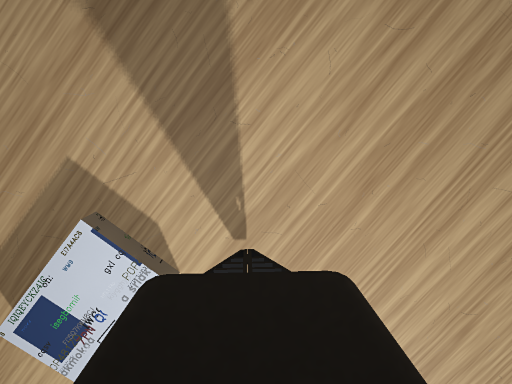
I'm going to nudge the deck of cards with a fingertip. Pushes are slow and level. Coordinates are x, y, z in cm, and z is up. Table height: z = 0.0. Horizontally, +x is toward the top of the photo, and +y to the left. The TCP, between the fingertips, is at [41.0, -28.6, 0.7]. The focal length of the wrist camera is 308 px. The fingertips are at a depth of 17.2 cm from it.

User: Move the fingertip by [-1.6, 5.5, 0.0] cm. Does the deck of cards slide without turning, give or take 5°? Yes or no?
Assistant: Yes
